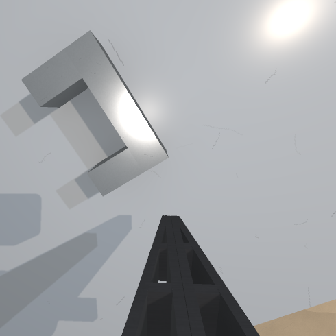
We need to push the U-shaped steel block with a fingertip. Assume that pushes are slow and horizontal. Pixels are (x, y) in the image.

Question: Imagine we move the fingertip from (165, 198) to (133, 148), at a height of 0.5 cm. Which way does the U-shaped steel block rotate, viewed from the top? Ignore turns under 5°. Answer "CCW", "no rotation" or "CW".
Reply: no rotation
